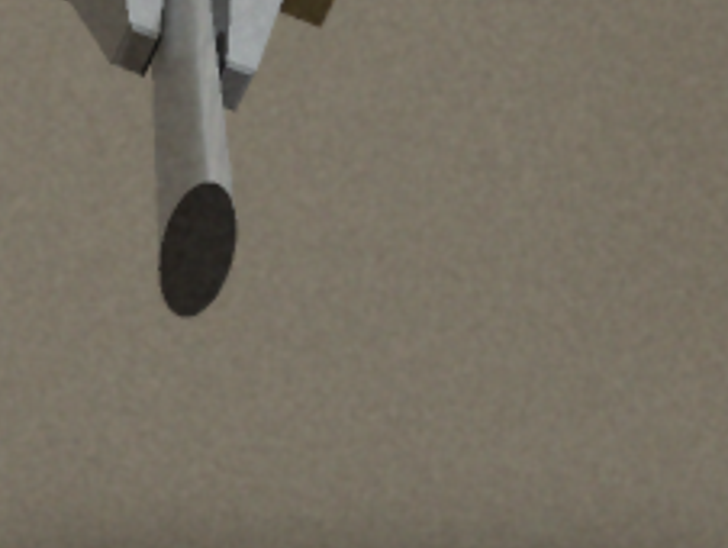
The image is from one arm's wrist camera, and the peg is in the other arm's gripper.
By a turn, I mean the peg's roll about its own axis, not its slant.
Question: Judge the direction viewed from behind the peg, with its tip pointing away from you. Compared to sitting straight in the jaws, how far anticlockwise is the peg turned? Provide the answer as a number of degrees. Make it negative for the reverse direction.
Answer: -13

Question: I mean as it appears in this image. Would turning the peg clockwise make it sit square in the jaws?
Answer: Yes
